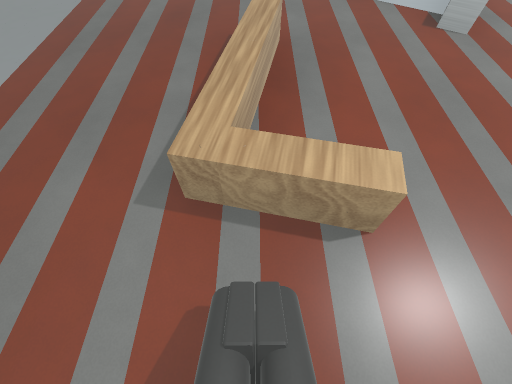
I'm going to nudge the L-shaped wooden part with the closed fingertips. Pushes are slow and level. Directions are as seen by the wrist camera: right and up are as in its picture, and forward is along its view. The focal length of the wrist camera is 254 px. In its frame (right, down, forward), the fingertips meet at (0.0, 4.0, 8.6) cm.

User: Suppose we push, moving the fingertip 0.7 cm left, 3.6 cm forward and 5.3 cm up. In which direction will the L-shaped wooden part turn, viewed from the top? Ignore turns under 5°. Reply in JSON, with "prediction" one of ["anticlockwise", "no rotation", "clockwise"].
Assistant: {"prediction": "no rotation"}

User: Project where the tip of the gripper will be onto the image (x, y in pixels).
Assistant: (241, 164)

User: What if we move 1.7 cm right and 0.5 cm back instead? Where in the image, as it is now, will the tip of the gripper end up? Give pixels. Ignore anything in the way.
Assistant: (306, 317)

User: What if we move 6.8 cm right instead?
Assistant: (456, 310)
